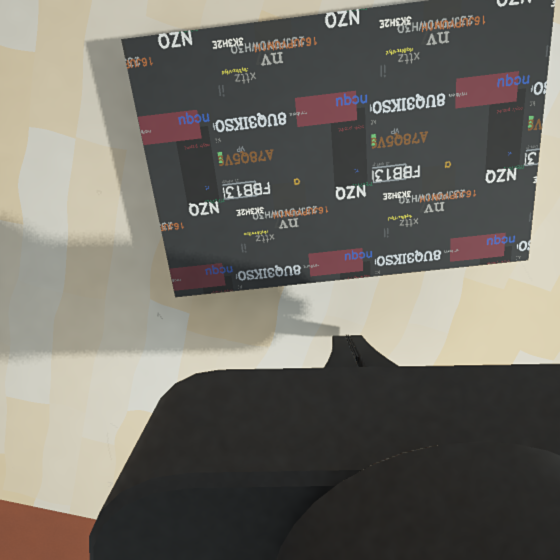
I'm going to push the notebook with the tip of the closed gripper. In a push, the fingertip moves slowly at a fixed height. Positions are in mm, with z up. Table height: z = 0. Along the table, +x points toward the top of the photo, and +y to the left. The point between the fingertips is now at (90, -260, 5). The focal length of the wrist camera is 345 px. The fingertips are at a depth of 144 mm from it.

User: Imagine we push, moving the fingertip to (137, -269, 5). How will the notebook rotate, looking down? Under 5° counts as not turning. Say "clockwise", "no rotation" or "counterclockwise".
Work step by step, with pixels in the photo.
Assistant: The push goes from (346, 339) to (377, 226).
In the photo, it goes mostly up.
The center of mass is at (340, 160).
The push's line passes right of the center of mass.
Pushing up, right of the center of mass, turns it counterclockwise.
Answer: counterclockwise
